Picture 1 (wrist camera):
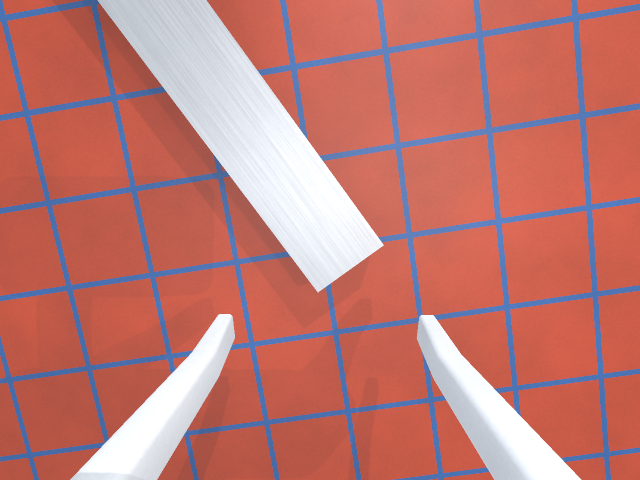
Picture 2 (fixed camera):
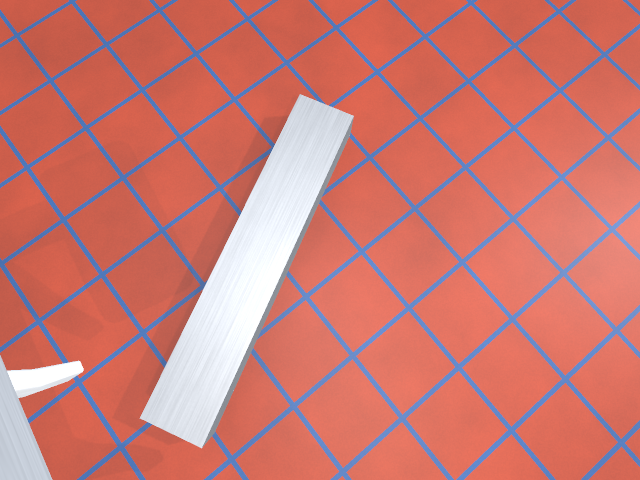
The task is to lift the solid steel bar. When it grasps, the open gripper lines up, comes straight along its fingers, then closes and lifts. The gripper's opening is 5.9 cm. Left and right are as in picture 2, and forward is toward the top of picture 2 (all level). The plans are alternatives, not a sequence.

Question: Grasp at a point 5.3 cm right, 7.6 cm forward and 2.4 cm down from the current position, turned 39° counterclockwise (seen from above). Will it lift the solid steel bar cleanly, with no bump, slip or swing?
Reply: Yes.

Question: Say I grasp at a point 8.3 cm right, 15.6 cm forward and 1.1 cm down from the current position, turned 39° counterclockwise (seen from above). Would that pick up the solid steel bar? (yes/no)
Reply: no

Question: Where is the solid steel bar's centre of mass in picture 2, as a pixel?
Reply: (258, 258)
